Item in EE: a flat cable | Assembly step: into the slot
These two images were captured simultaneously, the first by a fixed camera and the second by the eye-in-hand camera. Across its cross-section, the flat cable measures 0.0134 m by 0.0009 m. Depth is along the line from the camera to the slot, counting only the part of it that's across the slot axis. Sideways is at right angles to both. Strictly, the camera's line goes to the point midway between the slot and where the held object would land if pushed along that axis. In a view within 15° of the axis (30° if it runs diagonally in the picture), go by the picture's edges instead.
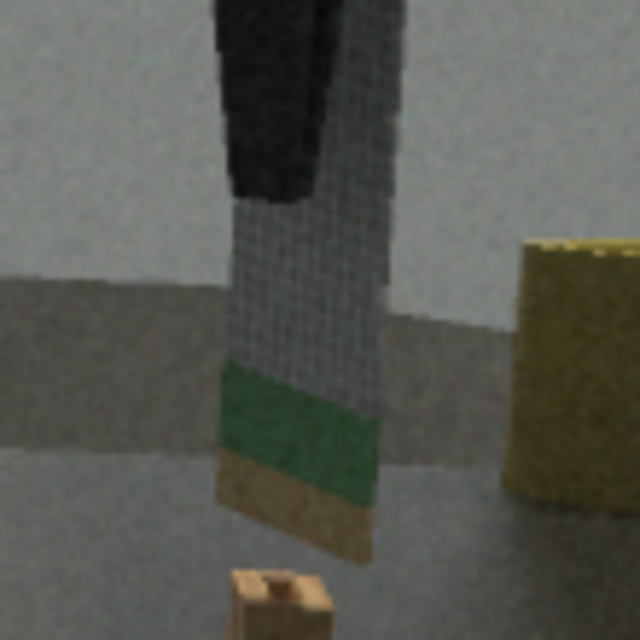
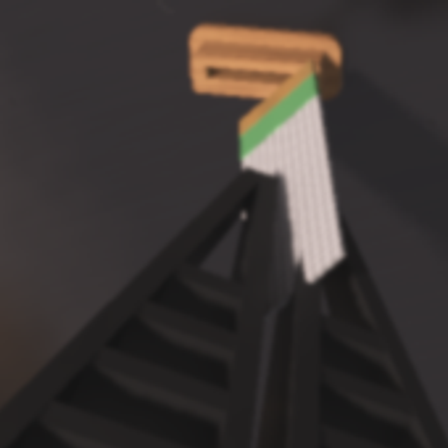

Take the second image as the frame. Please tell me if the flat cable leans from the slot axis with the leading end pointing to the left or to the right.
left
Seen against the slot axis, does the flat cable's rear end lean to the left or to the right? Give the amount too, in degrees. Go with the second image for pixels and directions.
right, 15 degrees
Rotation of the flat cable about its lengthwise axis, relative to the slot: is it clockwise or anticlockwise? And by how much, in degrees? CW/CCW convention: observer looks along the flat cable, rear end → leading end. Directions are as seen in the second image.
anticlockwise, 43 degrees
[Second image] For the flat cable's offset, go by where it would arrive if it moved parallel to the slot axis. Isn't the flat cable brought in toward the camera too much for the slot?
Yes
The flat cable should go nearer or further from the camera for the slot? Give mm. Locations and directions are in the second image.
Further, 2.0 mm.
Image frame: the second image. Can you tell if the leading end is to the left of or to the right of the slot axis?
right
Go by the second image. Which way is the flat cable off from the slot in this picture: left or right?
right
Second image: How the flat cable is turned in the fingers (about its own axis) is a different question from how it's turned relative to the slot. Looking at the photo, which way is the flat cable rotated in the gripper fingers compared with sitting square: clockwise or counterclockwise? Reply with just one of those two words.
clockwise
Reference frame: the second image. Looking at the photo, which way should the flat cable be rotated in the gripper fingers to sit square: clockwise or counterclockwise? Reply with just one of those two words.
counterclockwise
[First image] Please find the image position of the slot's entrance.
(282, 588)
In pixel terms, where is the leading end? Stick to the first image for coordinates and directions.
(291, 533)
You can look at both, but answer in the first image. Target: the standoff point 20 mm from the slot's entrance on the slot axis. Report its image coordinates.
(306, 283)
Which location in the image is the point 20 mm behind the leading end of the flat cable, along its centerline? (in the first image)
(310, 239)
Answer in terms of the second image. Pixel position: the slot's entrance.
(255, 78)
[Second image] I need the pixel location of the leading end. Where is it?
(277, 92)
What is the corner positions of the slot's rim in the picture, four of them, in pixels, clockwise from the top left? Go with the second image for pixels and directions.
(206, 67), (305, 76), (305, 88), (207, 79)
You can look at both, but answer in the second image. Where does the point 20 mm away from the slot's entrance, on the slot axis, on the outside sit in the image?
(214, 145)
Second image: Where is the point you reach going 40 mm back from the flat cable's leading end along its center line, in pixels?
(293, 273)
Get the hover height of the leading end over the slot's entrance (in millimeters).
4.1 mm
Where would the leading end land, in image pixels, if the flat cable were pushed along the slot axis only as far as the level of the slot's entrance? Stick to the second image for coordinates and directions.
(284, 79)
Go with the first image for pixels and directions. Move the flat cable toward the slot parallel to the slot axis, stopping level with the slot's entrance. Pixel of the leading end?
(286, 596)
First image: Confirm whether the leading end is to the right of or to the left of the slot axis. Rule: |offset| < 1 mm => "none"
none
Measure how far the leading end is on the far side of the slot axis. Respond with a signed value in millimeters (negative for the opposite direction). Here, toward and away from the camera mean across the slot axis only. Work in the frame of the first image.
-4.1
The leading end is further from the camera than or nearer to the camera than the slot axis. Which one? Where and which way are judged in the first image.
nearer
